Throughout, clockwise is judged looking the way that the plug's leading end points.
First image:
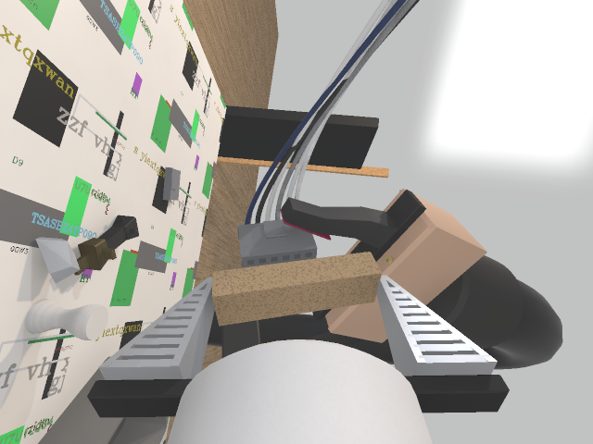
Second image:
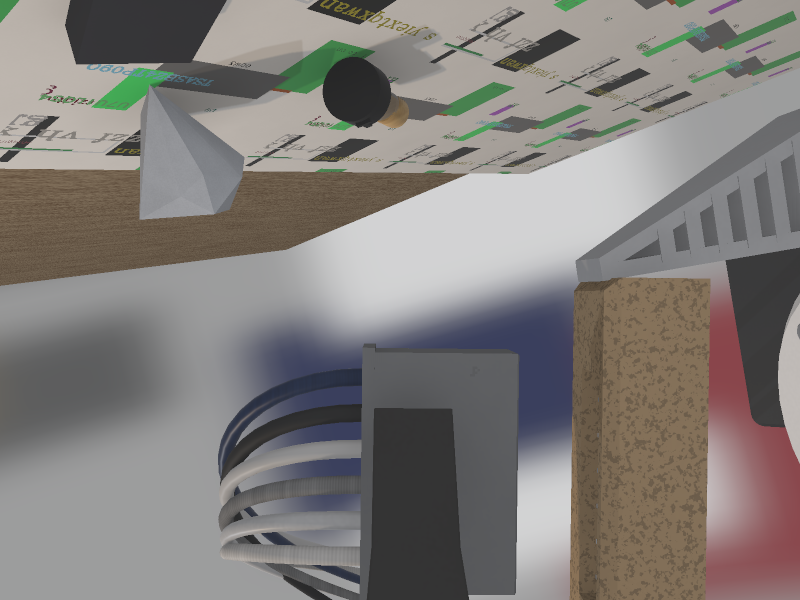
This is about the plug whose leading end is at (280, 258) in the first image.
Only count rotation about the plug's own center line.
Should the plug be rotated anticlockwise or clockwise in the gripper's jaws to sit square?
anticlockwise
